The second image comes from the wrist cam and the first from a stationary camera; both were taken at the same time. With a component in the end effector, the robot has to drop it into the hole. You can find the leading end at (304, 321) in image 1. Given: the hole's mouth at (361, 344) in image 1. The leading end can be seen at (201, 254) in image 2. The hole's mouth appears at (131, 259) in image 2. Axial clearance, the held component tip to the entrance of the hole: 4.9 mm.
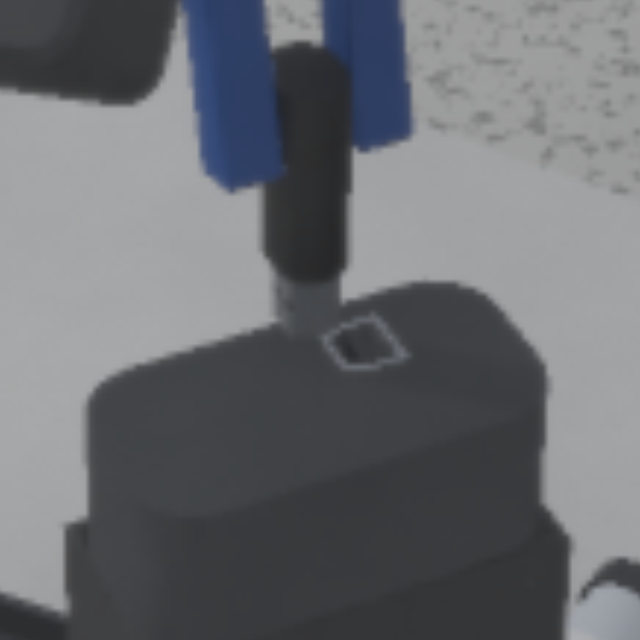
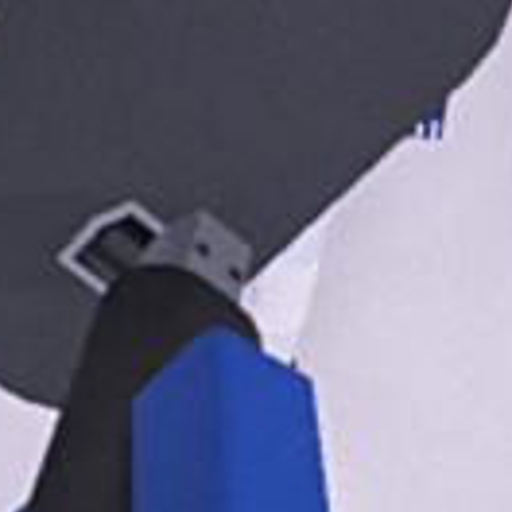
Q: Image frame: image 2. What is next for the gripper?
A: Move the component 0.006 m left and 0.006 m farther from the camera. Then slide it straight in.
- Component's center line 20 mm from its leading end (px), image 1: (305, 211)
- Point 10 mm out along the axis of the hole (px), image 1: (362, 291)
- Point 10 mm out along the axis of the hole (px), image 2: (111, 319)
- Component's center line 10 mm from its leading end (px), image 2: (184, 317)
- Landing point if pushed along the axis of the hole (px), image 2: (208, 226)
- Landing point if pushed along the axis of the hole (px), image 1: (304, 347)
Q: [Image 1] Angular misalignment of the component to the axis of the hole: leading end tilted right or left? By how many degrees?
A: 0°
